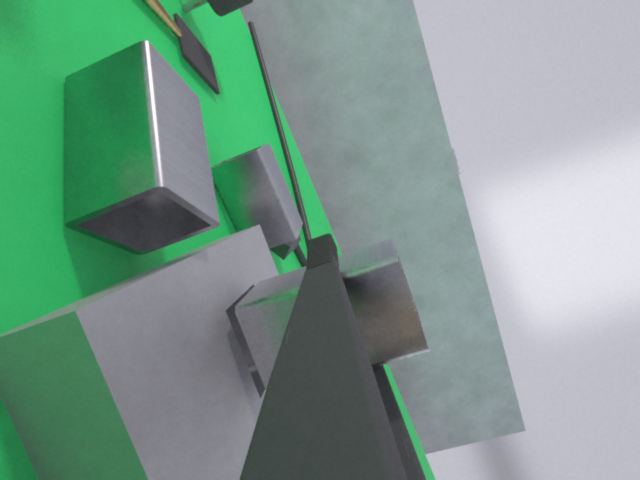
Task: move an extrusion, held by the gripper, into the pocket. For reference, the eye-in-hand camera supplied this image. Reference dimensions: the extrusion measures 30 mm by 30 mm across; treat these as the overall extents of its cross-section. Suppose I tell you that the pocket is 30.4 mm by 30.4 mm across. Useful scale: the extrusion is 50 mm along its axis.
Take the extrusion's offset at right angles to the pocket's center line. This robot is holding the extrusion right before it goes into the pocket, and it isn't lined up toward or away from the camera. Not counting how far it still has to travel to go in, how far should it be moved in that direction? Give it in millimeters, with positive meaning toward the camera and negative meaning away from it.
-5.1 mm
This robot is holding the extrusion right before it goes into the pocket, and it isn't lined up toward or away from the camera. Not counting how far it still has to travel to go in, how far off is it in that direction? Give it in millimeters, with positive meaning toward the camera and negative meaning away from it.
+5.1 mm
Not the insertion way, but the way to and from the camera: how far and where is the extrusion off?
5.1 mm too close to the camera
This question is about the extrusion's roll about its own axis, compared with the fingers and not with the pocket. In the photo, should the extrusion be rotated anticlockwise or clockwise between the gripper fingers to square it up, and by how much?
It should be rotated 22° anticlockwise between the fingers.
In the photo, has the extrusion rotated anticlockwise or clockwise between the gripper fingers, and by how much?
It has rotated 22° clockwise between the fingers.
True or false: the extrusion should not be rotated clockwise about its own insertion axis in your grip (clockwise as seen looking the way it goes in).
True
